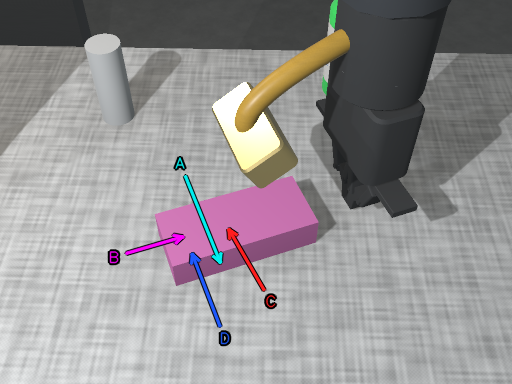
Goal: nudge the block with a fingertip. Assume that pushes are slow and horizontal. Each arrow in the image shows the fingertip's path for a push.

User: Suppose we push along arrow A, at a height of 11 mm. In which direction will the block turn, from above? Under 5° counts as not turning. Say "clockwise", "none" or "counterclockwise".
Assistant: counterclockwise

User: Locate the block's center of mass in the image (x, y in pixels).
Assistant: (236, 228)
